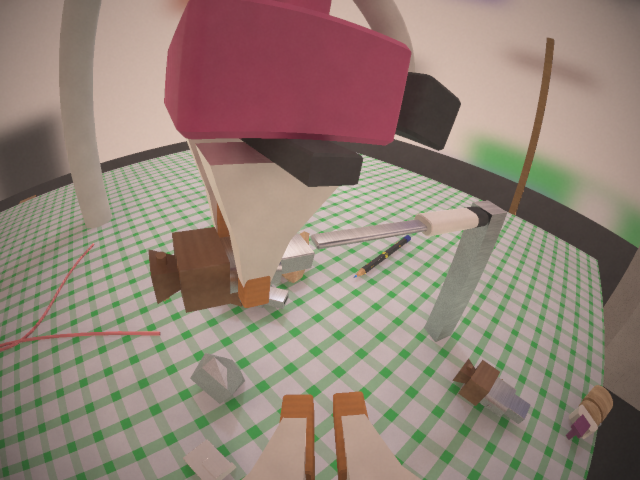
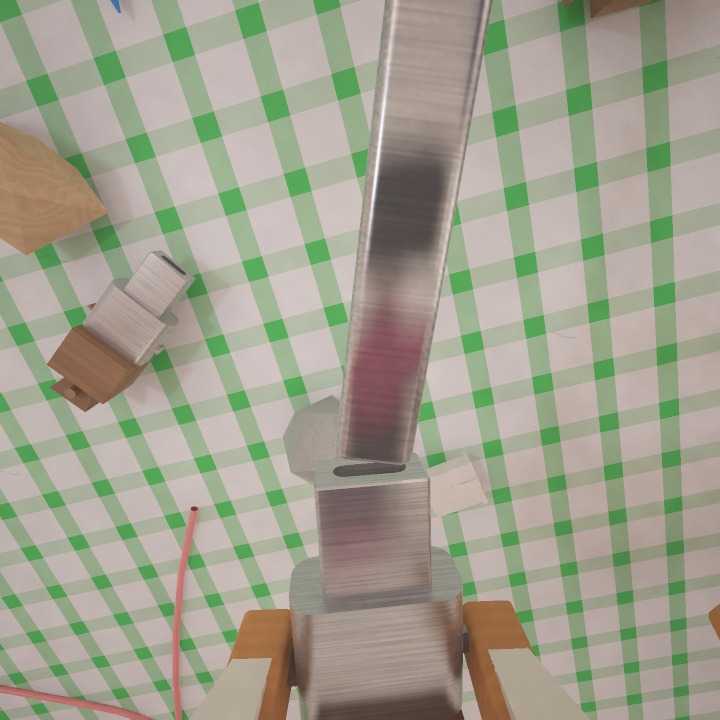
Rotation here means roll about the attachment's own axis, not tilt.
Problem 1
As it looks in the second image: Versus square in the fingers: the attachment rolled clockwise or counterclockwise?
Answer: Counterclockwise
